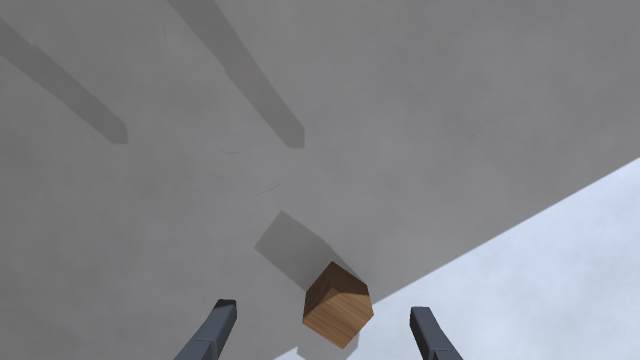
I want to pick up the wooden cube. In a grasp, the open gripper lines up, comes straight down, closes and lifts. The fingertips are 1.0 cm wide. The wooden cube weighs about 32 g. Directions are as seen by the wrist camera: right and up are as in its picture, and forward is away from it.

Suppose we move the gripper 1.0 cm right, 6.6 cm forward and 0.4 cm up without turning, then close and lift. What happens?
It slips out as the fingers close.

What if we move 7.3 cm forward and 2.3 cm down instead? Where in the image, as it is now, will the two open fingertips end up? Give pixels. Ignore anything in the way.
[262, 296] and [381, 300]

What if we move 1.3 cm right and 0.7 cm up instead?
[259, 297] and [432, 304]

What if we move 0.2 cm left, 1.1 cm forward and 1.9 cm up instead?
[238, 270] and [400, 276]
